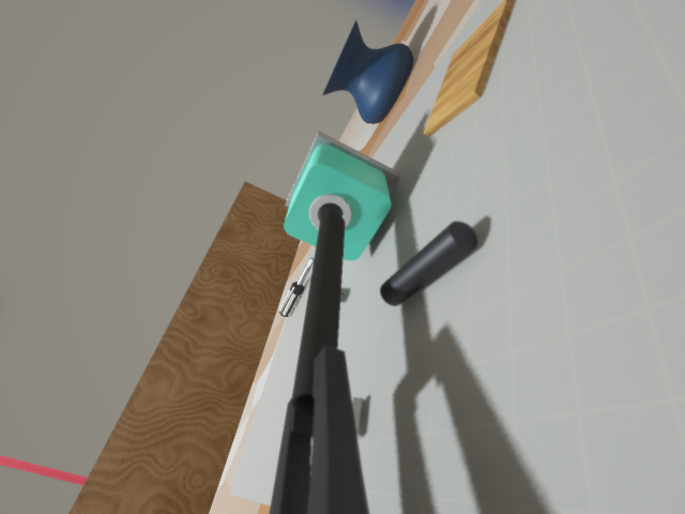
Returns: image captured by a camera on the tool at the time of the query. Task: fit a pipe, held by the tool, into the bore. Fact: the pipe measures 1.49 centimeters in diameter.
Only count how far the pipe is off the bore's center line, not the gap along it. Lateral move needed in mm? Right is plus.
-1.7 mm

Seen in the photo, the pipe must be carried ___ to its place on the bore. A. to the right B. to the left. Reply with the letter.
B

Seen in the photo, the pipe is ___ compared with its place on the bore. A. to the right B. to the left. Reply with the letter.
A

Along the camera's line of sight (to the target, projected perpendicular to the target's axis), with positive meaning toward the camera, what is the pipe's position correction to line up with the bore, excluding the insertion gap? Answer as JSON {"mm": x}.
{"mm": 2.2}

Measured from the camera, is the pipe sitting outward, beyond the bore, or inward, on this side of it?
Outward

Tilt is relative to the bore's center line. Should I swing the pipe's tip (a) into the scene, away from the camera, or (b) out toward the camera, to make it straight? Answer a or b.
a
